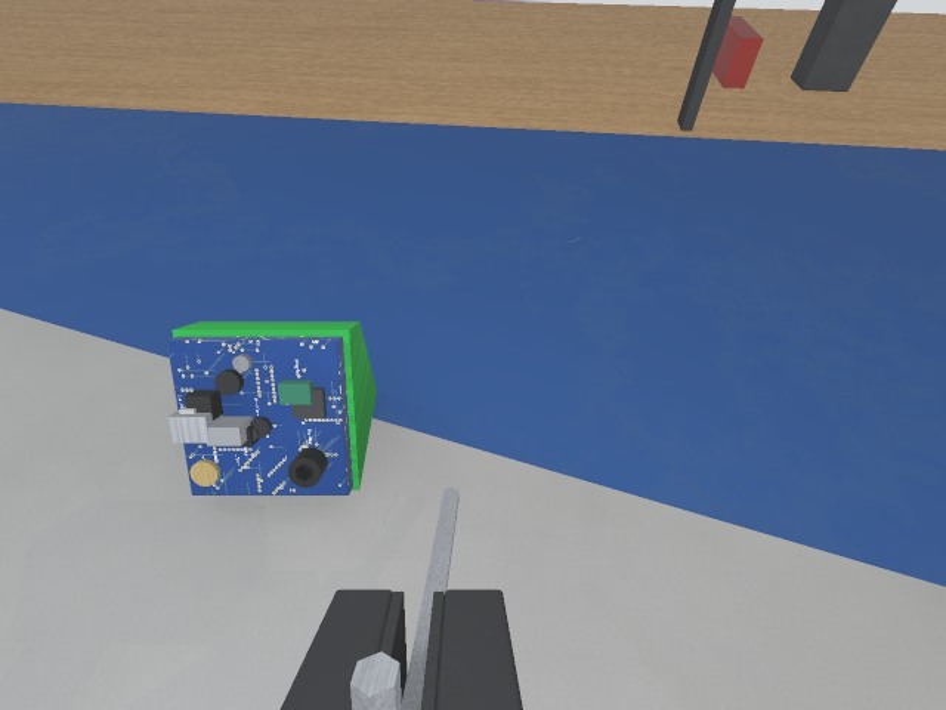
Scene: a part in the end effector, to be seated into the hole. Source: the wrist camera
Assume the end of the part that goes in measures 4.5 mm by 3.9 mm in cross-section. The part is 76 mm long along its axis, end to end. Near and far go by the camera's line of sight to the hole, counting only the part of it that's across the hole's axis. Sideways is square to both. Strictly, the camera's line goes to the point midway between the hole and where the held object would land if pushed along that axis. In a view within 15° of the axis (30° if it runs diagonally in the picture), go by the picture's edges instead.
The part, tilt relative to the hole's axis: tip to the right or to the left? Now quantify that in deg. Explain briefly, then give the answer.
Tip at [451, 494]
50 mm back along its center line: [422, 667]
If it were straight, that would be at [437, 669]
The difference has a component of 13.3 px to the left
At about 6.46 px/mm, that's 13.3 / 6.46 = 2.1 mm
Its back end leans asin(2.1 / 50) = 2° that way, so its tip points to the right
Answer: 2° right

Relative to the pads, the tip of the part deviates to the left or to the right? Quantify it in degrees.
2° right

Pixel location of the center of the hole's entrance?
[304, 473]

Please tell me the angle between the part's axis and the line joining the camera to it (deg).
31

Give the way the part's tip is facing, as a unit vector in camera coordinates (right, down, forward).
[0.04, -0.24, 0.97]

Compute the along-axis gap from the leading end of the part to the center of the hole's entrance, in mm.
7.3

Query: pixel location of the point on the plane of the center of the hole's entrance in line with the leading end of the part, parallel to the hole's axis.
[452, 479]

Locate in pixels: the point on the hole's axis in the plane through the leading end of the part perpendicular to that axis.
[294, 487]

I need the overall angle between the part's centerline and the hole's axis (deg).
2
